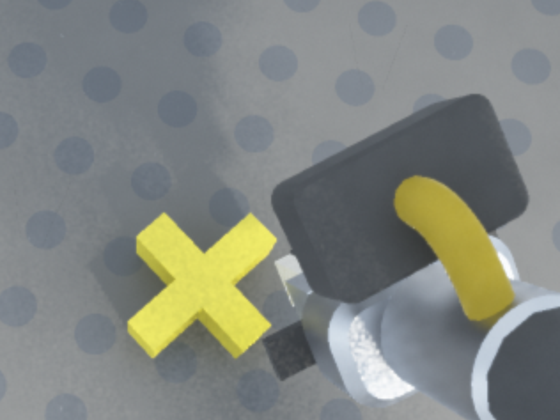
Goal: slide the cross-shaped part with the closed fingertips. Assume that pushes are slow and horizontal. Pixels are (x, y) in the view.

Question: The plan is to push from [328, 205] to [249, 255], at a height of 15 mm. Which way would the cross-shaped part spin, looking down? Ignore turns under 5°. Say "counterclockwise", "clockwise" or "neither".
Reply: neither
